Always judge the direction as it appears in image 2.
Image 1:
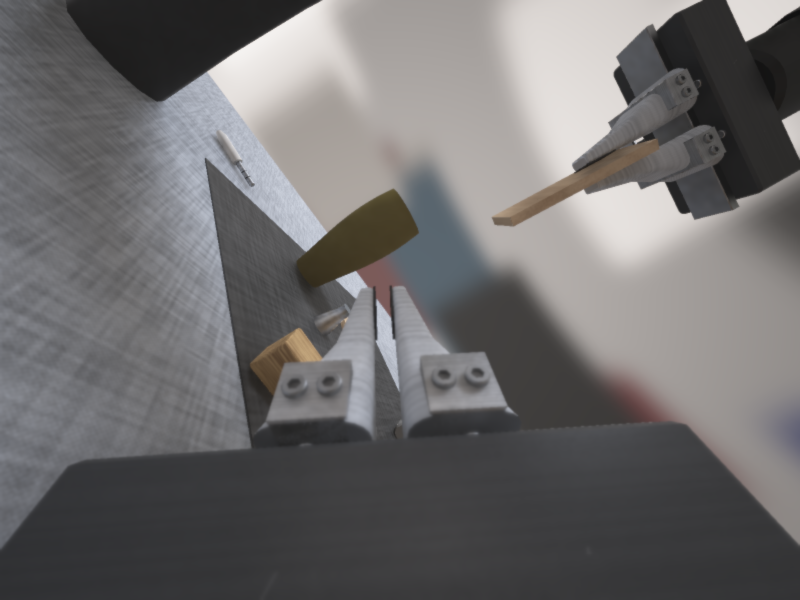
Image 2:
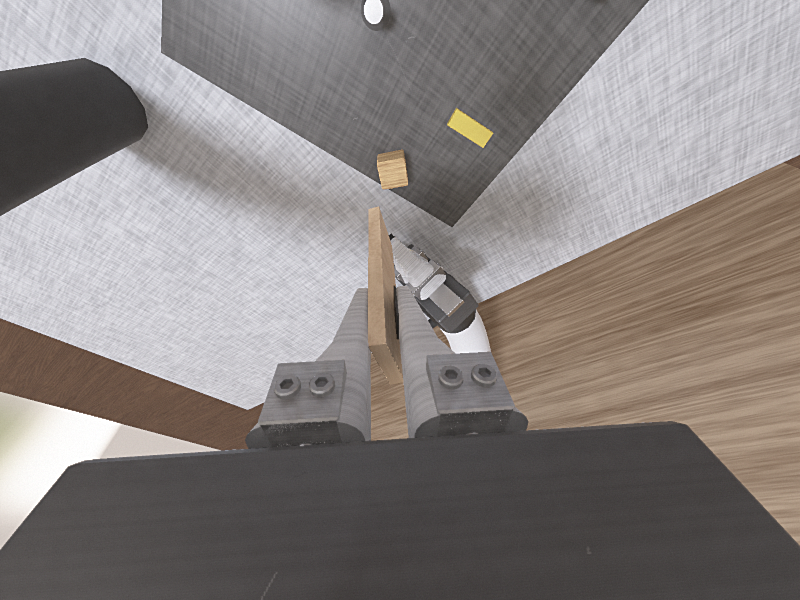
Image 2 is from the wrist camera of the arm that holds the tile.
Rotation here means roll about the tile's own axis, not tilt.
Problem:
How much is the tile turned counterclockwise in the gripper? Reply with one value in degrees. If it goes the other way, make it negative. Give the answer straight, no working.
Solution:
14.5
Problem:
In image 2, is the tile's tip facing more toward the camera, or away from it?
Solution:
away
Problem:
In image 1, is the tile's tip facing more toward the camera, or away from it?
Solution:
toward
